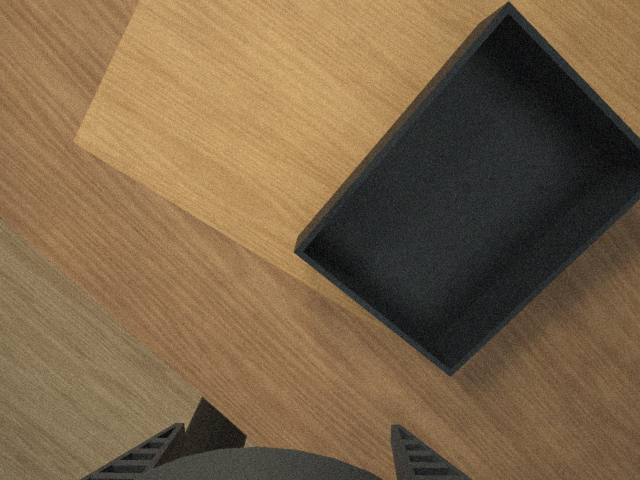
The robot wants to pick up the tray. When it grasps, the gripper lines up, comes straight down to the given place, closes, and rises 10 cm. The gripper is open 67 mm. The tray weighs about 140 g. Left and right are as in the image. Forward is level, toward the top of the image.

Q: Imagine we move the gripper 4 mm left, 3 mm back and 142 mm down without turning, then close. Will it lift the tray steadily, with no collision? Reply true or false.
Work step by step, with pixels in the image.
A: Open fingertips: [252, 281] and [349, 281]
Their height above the table: 15 mm
Way in: a finger hits the tray at [357, 294].
Answer: false

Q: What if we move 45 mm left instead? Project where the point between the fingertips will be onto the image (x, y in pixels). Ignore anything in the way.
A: [149, 429]

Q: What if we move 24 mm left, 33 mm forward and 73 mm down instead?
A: [251, 263]
